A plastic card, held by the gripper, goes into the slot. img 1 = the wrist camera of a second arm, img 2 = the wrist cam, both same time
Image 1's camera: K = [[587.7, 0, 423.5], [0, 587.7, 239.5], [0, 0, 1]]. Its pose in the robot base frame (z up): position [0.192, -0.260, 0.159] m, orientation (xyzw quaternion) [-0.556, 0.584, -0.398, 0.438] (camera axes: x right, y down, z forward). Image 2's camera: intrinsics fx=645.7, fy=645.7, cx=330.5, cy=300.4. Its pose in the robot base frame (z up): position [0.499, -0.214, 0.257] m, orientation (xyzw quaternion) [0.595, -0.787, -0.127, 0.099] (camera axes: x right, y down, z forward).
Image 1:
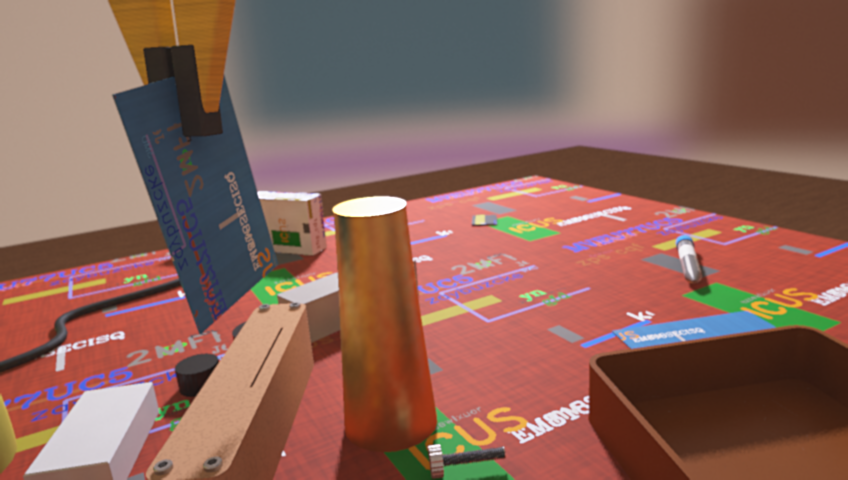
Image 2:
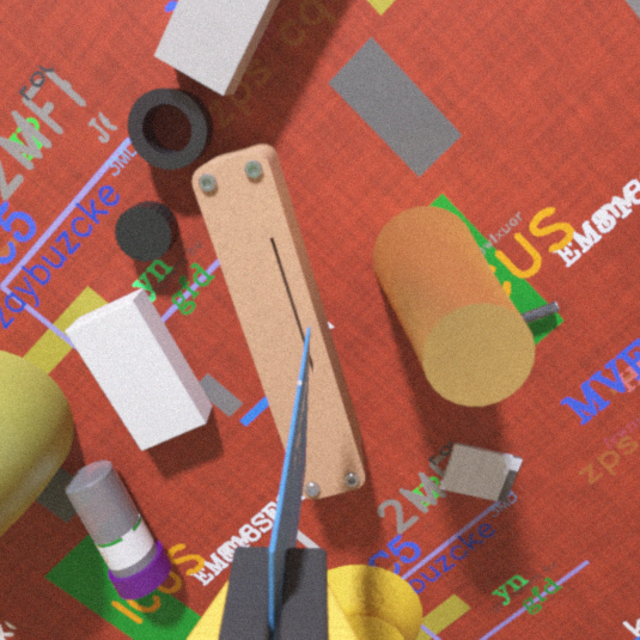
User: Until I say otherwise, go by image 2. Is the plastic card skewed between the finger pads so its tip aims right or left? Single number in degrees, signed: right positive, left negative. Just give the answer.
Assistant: 4
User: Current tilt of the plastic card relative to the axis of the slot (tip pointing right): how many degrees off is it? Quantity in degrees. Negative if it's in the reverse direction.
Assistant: 2
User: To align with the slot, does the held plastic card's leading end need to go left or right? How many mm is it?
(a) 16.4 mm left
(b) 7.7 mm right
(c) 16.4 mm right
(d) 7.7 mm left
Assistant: d
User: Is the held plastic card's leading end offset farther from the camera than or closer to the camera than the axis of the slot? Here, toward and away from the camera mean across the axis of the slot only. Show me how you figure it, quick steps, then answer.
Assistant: Image 2: tip at (306, 401), slot at (293, 308)
Image 1: tip at (242, 296), slot at (268, 354)
Let g be the gap along the axis, d the offset away from image 2's camera, and s the offset to the right in image 2
s ≈ 7.7 mm
In image 2 it looks 28.7 mm out along the axis: 0.33 g + 0.94 d - 0.05 s = 28.7
In image 1 it looks 24.5 mm out along the axis: 0.9 g - 0.34 d - 0.29 s = 24.5
Solving: g = 36.5 mm, d = 18.1 mm
Answer: Farther
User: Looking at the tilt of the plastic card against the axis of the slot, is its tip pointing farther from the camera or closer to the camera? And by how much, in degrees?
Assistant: 8° closer
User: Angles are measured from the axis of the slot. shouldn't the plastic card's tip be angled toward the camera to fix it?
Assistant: no
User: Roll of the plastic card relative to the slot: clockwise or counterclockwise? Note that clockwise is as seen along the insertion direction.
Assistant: Clockwise
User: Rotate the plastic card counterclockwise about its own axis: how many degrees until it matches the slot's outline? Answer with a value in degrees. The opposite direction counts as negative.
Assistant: 18
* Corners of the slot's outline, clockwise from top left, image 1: (280, 328), (282, 328), (253, 385), (249, 386)
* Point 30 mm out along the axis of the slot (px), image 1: (257, 292)
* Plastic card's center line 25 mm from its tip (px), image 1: (224, 239)
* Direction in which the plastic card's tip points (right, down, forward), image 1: [0.15, 0.90, 0.40]
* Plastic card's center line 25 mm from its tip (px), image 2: (299, 451)
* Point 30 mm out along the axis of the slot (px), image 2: (289, 338)
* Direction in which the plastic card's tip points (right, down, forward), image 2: [0.05, -0.44, 0.90]
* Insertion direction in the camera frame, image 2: [0.00, -0.32, 0.95]
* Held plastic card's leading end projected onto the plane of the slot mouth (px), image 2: (309, 355)
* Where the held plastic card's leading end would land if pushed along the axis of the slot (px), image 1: (256, 377)
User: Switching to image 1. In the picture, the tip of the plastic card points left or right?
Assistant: right
